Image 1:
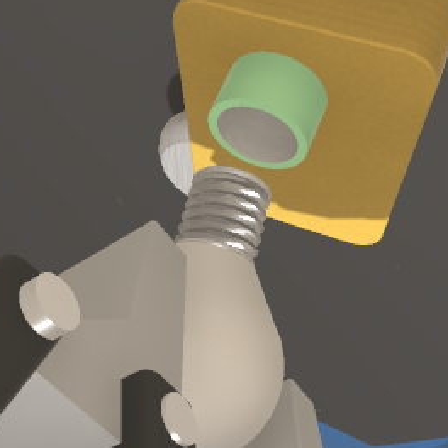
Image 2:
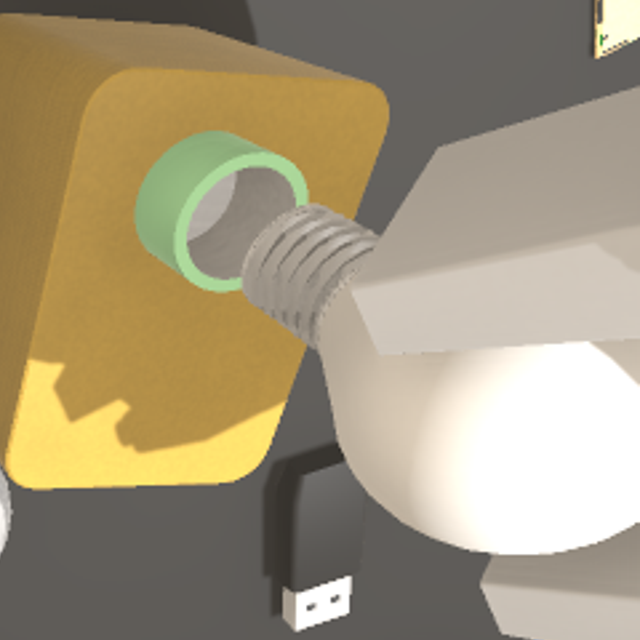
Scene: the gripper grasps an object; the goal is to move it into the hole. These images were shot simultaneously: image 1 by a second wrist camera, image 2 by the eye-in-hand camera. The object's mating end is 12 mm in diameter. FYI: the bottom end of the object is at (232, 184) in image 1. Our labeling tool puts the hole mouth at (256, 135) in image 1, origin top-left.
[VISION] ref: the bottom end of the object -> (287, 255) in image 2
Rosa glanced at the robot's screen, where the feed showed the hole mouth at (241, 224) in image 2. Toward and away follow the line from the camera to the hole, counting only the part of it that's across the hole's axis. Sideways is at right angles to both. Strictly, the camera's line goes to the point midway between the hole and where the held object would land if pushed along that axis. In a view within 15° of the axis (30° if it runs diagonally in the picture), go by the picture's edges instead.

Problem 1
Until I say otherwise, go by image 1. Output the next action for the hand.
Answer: Swing the object's rear end 8.9 degrees to the left and 3.4 degrees nearer to the camera, pivoting on its leading end. Then slide it straight in.
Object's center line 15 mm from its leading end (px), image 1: (207, 279)
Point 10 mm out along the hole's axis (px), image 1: (232, 189)
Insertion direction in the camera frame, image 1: [0.39, -0.85, 0.36]
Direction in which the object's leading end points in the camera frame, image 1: [0.25, -0.92, 0.30]
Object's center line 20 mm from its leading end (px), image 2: (439, 353)
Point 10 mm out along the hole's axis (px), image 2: (296, 256)
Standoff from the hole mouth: 9.1 mm
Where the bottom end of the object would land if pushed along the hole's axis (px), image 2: (238, 226)
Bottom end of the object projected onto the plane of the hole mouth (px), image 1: (254, 136)
